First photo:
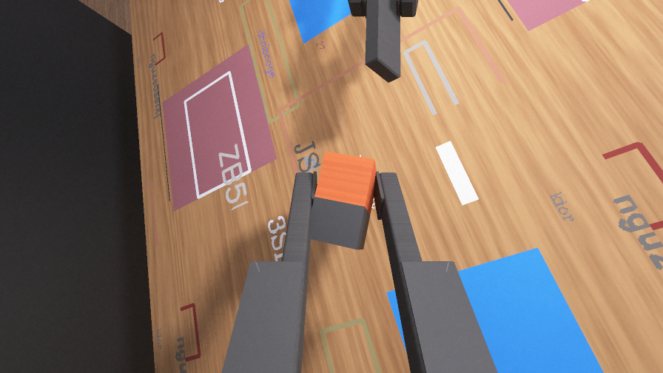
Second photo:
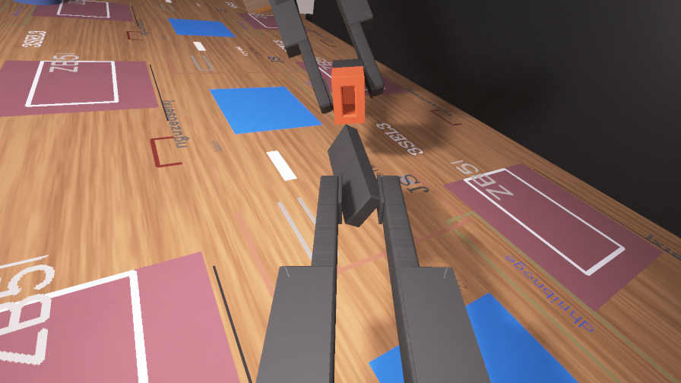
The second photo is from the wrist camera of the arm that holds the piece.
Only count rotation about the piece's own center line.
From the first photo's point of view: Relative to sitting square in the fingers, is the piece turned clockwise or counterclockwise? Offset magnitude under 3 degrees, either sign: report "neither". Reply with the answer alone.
counterclockwise
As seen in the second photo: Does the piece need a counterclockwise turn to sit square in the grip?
yes
